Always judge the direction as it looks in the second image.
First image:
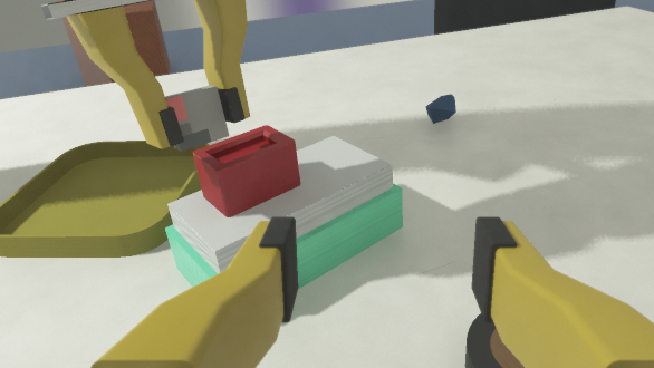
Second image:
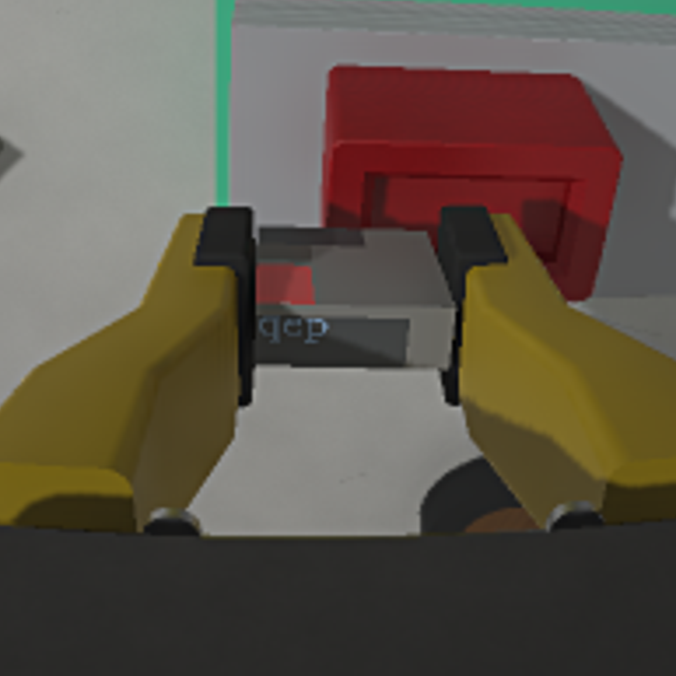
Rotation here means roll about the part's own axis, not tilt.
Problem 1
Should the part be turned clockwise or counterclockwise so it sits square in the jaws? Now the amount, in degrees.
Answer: counterclockwise, 3 degrees

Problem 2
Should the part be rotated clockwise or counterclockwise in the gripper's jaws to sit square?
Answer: counterclockwise
